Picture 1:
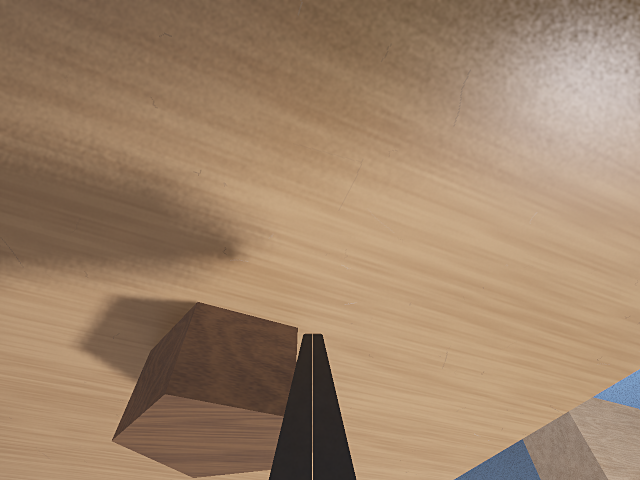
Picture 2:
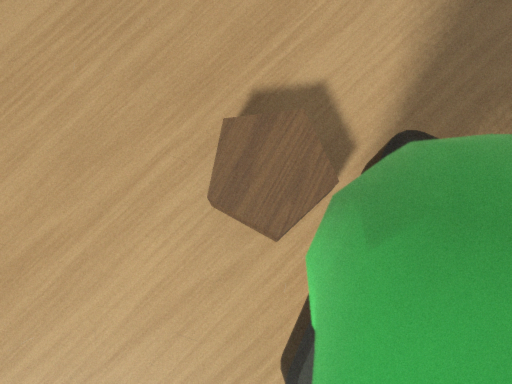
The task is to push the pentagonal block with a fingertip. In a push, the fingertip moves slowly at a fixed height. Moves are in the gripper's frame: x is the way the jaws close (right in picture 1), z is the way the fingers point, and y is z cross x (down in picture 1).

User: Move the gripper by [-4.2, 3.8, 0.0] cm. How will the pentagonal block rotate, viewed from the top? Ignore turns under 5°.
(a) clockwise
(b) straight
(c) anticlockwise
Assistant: c

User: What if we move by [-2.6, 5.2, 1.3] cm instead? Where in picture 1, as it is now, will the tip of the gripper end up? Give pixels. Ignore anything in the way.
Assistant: [254, 387]

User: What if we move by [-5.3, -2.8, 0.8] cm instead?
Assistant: [130, 257]
